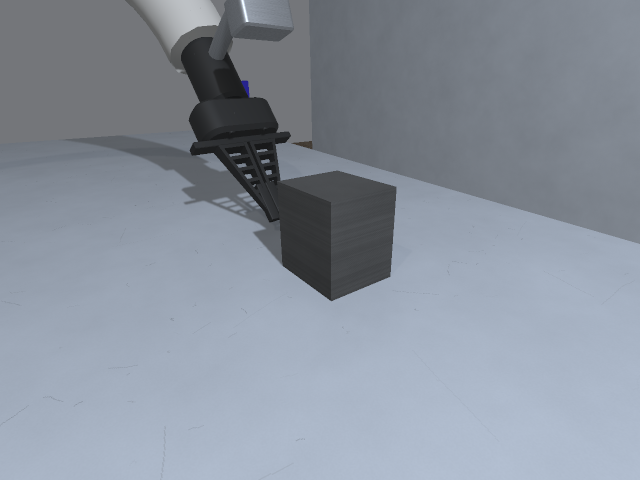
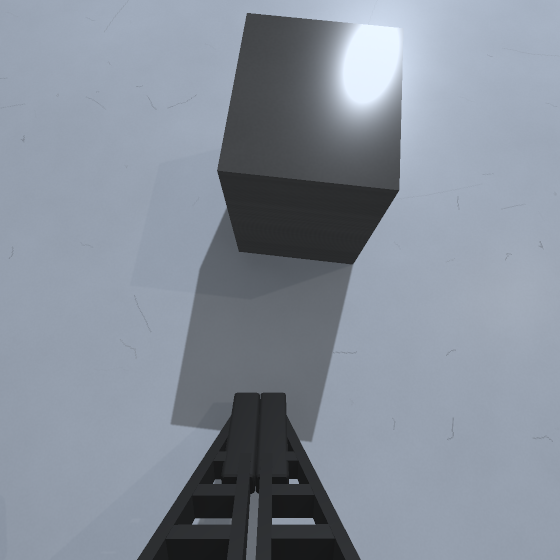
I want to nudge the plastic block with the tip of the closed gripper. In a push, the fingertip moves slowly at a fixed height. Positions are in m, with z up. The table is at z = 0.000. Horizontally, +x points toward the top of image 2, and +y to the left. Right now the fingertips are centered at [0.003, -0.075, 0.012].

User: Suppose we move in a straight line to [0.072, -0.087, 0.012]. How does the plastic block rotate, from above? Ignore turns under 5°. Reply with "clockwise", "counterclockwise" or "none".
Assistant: none
